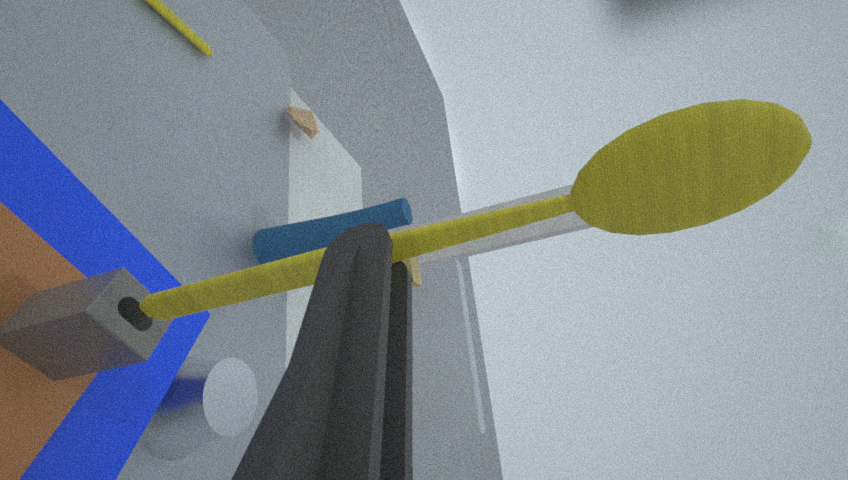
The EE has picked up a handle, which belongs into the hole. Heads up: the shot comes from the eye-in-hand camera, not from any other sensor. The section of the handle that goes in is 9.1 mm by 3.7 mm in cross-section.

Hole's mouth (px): (135, 313)
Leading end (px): (147, 310)
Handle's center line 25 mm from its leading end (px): (217, 292)
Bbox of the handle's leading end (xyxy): [139, 302, 154, 317]
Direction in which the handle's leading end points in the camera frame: [-0.93, 0.24, 0.28]
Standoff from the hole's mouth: 7 mm
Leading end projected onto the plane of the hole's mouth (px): (128, 314)
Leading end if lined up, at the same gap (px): (154, 309)
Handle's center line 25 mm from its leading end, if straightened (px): (219, 292)
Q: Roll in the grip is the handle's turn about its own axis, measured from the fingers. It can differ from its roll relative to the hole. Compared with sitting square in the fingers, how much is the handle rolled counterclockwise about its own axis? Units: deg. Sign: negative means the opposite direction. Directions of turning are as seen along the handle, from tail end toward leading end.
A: -2
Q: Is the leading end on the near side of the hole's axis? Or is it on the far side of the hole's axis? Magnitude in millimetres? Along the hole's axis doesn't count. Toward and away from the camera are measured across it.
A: 2 mm to the near side
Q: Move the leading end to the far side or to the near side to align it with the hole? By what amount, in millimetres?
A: 2 mm to the far side
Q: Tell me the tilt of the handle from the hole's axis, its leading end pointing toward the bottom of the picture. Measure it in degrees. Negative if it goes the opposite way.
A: 0
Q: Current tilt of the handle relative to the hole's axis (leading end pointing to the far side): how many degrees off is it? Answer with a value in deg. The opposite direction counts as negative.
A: +1
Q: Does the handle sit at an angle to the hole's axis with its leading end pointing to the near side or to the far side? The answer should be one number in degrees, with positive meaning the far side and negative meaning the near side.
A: +1
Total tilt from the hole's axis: 1°
